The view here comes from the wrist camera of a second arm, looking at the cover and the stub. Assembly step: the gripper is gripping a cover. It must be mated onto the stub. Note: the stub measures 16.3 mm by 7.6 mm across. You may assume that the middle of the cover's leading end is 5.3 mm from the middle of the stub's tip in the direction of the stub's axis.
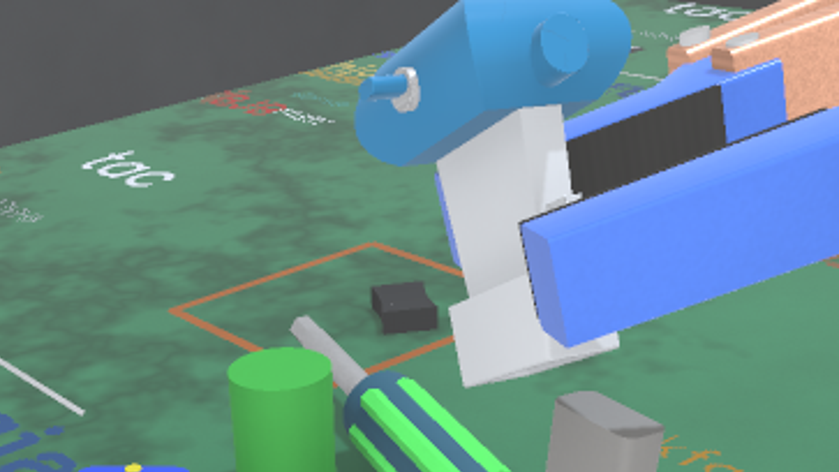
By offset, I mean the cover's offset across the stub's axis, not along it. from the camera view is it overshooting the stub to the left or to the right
to the left
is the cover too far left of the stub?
yes
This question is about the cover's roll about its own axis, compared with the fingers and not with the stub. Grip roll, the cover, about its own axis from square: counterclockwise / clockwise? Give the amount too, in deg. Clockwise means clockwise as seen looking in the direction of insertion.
Counterclockwise, 19°
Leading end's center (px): (538,368)
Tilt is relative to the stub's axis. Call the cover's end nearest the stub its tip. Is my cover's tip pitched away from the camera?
No.
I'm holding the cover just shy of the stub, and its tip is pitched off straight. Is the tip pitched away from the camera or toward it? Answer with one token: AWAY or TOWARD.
TOWARD
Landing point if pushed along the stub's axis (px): (534,404)
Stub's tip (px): (608,413)
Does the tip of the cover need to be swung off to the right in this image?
No.
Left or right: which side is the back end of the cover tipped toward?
Left
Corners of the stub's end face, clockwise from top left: (549,398), (590,388), (671,429), (628,440)
